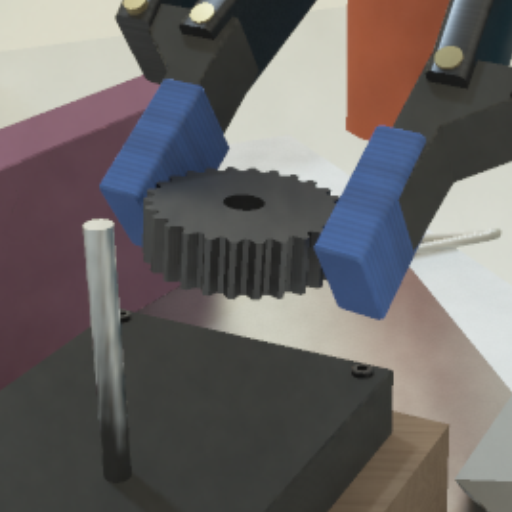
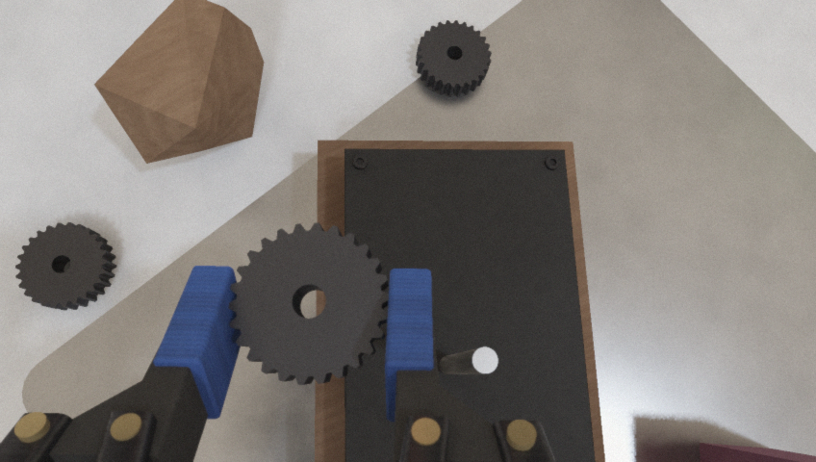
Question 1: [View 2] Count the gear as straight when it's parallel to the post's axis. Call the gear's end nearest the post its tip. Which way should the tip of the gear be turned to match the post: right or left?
Left
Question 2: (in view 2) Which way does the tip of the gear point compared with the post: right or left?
Right
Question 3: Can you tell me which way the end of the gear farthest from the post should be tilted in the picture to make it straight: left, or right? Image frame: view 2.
Right
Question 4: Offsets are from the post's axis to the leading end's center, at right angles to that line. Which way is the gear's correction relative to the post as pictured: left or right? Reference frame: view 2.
Right
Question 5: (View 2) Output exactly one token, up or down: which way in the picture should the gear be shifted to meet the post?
down
